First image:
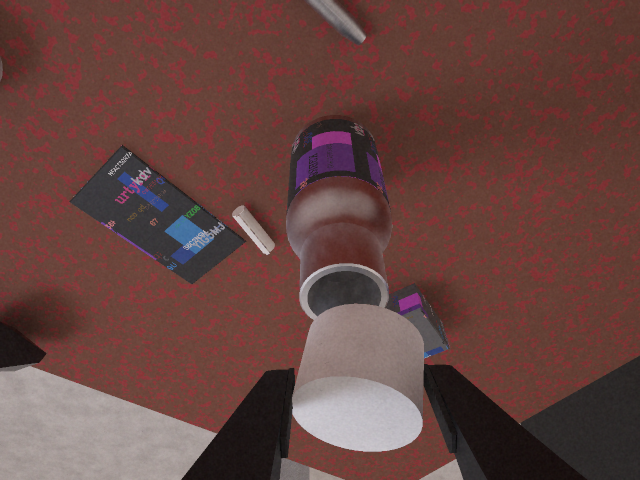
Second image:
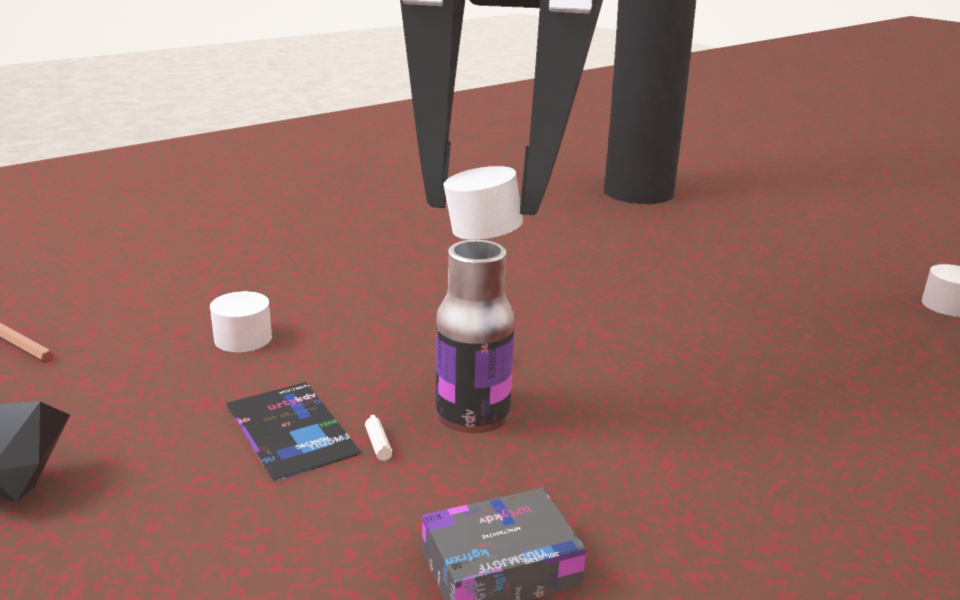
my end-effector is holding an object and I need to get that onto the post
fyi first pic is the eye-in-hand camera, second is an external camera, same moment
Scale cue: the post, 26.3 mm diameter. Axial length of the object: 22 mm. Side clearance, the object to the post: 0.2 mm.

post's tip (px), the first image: [344, 298]
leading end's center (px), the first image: [365, 343]
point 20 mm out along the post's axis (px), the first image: [348, 353]
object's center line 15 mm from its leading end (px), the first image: [358, 390]
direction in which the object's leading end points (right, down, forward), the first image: [0.18, -0.62, 0.76]
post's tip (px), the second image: [477, 250]
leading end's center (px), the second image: [488, 226]
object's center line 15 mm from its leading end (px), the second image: [482, 194]
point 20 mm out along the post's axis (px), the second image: [478, 208]
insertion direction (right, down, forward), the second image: [-0.03, 0.90, 0.44]
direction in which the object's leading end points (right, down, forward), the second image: [0.16, 0.89, 0.42]
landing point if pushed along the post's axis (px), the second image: [487, 254]
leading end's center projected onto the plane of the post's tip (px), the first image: [361, 307]
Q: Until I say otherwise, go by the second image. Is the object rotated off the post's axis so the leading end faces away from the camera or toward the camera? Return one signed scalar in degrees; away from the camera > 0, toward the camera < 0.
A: -1
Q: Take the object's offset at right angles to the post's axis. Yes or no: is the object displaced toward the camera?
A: Yes
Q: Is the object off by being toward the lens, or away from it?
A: Toward the lens, 5 mm.
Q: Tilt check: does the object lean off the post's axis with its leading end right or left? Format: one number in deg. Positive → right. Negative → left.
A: 11
